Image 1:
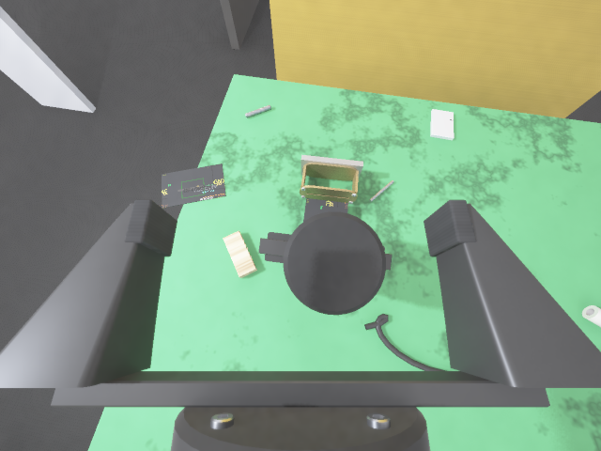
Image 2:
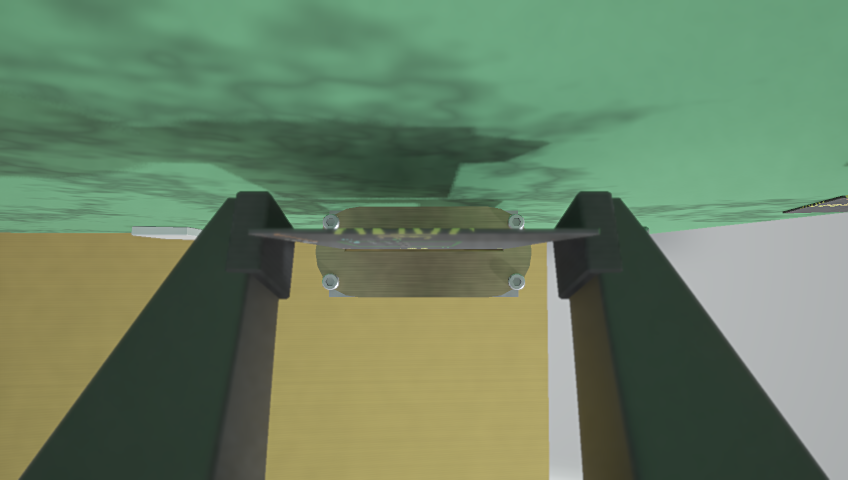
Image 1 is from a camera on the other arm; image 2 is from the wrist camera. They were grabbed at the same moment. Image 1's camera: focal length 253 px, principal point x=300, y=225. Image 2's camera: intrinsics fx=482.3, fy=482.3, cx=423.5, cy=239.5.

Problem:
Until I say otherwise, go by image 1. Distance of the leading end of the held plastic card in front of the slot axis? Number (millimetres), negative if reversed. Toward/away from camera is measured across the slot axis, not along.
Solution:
0.0
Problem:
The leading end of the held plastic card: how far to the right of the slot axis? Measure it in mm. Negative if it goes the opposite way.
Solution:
0.0
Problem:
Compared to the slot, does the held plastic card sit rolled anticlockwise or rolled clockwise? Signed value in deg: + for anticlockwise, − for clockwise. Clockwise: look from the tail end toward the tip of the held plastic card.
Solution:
0.0
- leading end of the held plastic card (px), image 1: x=327, y=200
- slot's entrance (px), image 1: x=327, y=195
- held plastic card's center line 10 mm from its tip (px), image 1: x=326, y=207
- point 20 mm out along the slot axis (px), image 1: x=326, y=209
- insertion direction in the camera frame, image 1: [0.13, -0.92, 0.36]
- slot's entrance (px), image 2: x=424, y=248
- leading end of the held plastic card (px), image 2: x=423, y=247
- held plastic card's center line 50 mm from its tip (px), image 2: x=423, y=241
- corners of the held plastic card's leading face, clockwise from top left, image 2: x=346, y=246, x=501, y=246, x=501, y=248, x=346, y=248
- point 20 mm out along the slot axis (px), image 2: x=424, y=246
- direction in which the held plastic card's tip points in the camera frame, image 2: [0.00, 0.04, 1.00]
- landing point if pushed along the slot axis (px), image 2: x=423, y=248
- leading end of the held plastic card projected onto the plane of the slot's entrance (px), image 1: x=327, y=195
